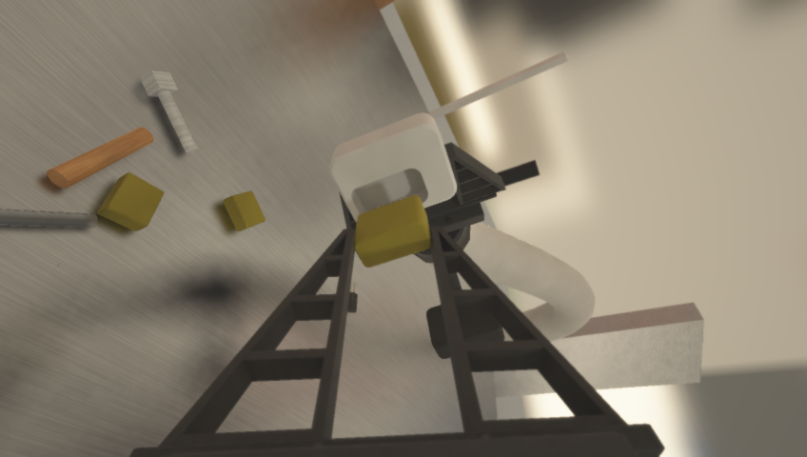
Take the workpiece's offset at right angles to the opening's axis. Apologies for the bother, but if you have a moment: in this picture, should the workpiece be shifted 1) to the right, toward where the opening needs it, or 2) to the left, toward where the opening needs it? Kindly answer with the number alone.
2

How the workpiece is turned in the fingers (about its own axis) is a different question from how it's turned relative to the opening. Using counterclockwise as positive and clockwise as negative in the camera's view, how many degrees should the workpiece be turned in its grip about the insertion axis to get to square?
-20°

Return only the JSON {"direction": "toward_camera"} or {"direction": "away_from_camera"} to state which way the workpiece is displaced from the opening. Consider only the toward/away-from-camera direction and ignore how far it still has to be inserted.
{"direction": "away_from_camera"}
